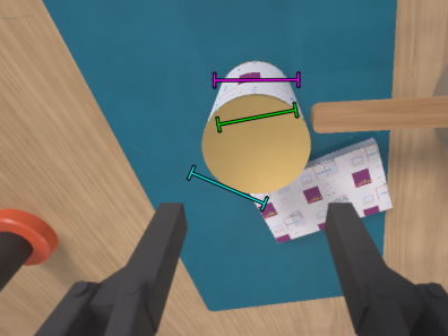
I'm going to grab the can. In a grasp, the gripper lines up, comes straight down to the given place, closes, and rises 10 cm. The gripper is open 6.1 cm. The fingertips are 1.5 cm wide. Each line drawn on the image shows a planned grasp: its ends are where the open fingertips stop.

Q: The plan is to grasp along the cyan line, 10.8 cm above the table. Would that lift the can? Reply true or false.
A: false
